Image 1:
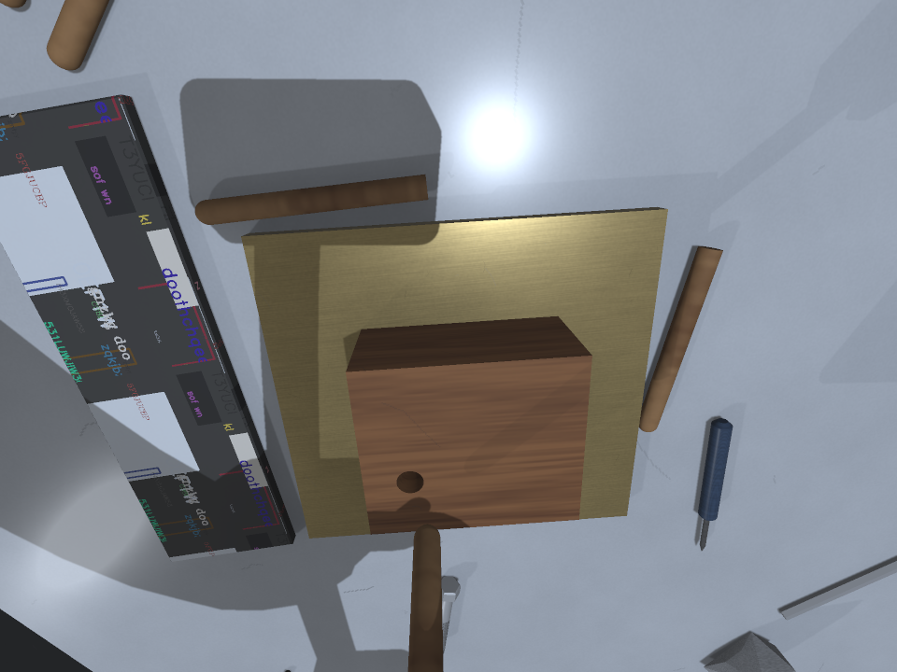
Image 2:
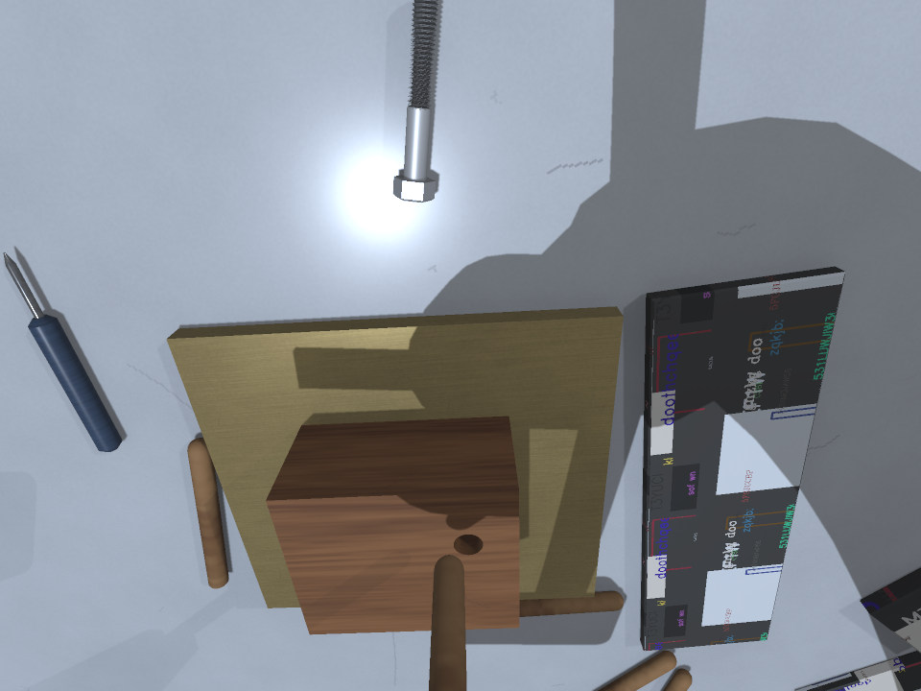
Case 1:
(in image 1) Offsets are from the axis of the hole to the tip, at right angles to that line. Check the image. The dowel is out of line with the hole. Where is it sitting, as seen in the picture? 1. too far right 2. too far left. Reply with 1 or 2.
1
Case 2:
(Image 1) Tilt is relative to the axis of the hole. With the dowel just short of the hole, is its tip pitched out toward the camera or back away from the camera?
Out toward the camera
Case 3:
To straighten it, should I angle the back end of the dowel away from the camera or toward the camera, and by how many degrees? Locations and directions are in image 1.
Toward the camera, 3 degrees
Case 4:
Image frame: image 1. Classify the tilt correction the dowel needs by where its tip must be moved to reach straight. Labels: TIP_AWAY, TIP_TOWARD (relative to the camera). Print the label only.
TIP_AWAY
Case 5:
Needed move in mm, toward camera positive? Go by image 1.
6 mm
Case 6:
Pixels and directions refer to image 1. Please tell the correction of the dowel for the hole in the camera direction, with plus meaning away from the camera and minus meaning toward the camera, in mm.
-6 mm
